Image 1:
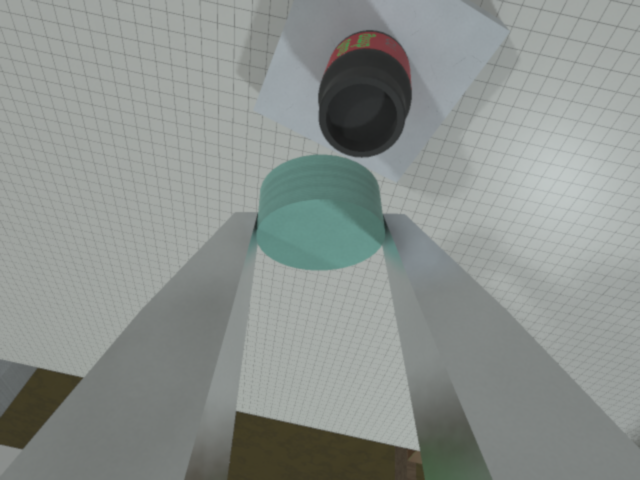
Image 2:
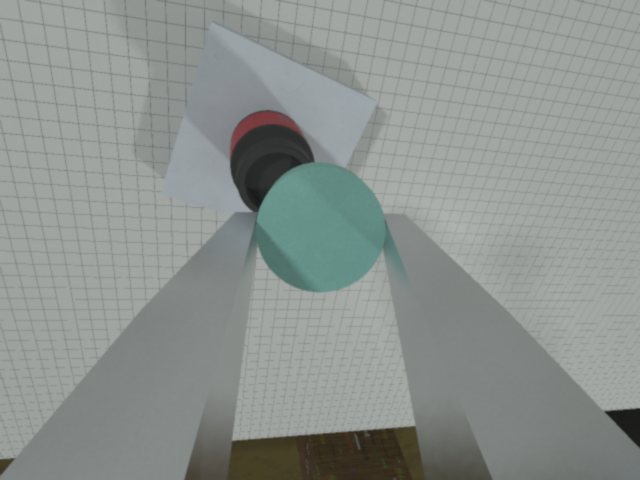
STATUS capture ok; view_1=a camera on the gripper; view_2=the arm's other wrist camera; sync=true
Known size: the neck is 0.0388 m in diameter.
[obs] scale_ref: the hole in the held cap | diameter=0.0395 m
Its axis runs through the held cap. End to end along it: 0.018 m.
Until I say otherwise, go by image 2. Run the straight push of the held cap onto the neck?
No. Swing the held cap's back end 5° to the right and 17° further from the camera, pivoting on its leading end. Move the held cap 12.2 mm to the left and 3.3 mm further from the camera. Then push it straight on.
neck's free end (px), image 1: [361, 119]
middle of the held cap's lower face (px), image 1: [319, 197]
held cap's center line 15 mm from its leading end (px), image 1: [320, 231]
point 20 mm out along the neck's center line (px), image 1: [357, 141]
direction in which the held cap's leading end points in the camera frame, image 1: [-0.02, -0.84, 0.55]
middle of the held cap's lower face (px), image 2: [319, 220]
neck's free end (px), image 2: [277, 184]
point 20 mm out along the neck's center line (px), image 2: [281, 201]
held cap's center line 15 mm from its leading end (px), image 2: [320, 229]
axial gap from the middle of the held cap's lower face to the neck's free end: 52.2 mm
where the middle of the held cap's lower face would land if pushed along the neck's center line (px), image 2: [299, 170]
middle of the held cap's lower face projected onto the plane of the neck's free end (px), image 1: [336, 131]
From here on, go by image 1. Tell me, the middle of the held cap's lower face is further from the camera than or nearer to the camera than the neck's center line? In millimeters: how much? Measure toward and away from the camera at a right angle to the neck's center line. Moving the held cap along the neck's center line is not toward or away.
further, 7.8 mm
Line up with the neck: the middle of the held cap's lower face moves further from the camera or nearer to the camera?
nearer
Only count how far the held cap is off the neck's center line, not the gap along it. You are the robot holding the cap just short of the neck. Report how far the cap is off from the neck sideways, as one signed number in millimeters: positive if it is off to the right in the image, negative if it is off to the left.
-10.0 mm
